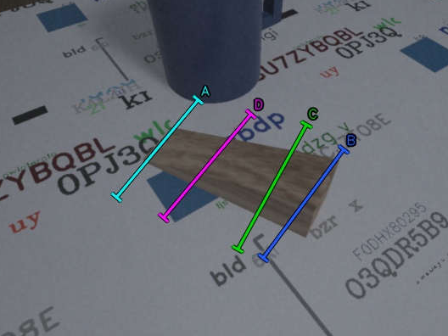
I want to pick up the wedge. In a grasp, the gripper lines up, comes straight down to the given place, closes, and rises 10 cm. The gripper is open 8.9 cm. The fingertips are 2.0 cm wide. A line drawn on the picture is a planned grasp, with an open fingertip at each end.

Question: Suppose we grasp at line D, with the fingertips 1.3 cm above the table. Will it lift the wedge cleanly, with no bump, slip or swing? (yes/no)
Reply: yes
